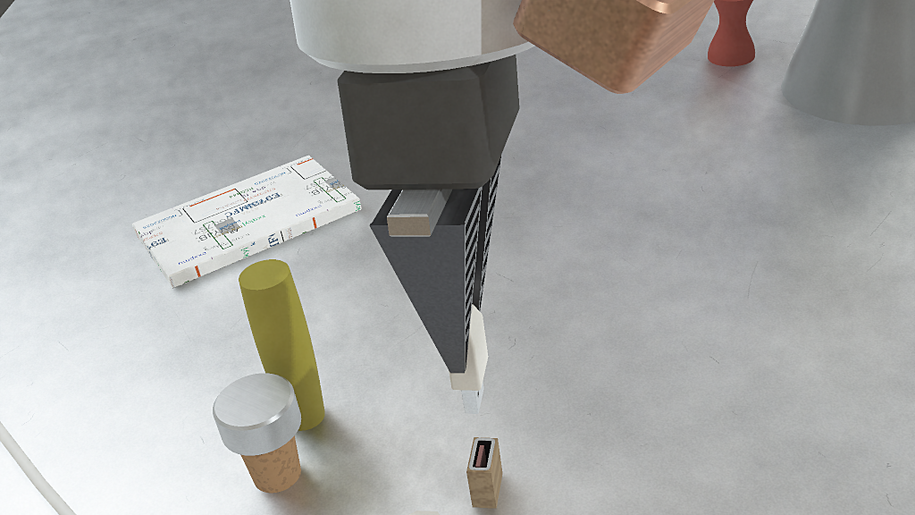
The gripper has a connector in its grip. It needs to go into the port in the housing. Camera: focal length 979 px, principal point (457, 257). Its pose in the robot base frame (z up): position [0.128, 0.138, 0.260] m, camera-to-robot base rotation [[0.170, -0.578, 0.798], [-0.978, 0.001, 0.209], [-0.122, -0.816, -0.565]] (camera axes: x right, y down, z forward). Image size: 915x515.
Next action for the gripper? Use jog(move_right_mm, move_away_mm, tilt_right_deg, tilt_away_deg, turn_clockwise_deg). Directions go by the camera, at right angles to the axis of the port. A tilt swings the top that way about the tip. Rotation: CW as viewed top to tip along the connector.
jog(-0.1, 0.0, 0, 0, 0)

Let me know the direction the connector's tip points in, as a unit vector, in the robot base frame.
[0.00, 0.00, -1.00]

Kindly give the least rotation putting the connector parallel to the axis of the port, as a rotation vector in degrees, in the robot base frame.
[0, 0, 0]

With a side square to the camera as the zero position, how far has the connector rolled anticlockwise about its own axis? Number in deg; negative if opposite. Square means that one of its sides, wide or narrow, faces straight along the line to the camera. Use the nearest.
-15

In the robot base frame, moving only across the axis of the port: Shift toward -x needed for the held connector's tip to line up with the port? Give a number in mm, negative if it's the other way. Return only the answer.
0
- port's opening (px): (482, 453)
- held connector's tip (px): (474, 401)
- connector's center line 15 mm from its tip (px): (469, 366)
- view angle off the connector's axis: 47 deg
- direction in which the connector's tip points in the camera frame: [0.12, 0.82, 0.57]
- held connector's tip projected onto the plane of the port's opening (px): (482, 453)
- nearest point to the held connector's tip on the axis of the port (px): (474, 401)
